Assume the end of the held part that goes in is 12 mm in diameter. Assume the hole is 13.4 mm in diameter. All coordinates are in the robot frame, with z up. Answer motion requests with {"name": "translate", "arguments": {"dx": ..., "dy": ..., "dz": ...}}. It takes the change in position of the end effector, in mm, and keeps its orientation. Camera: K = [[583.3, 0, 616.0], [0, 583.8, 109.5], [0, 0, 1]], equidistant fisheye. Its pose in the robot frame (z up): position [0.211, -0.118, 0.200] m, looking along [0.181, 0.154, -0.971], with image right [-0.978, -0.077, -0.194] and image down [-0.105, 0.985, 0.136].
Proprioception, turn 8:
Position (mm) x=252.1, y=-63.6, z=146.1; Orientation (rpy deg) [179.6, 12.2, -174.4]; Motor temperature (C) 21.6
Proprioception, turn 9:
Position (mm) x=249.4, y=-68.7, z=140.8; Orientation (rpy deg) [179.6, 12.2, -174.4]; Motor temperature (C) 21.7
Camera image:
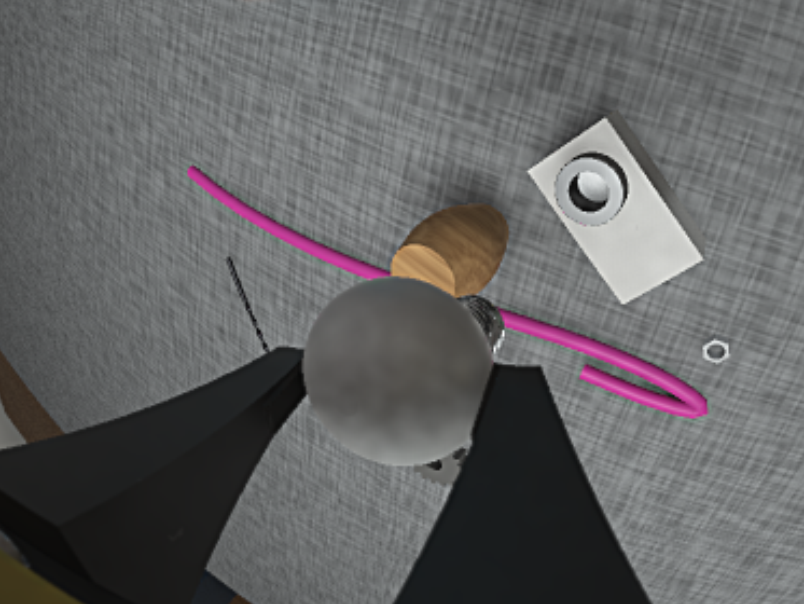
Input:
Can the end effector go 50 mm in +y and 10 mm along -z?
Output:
{"name": "translate", "arguments": {"dx": 0.0, "dy": 50.0, "dz": -10.0}}
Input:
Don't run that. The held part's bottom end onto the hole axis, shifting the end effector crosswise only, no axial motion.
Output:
{"name": "translate", "arguments": {"dx": 1.1, "dy": 0.2, "dz": 0.0}}
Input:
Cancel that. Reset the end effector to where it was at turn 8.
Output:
{"name": "translate", "arguments": {"dx": 2.7, "dy": 5.1, "dz": 5.3}}
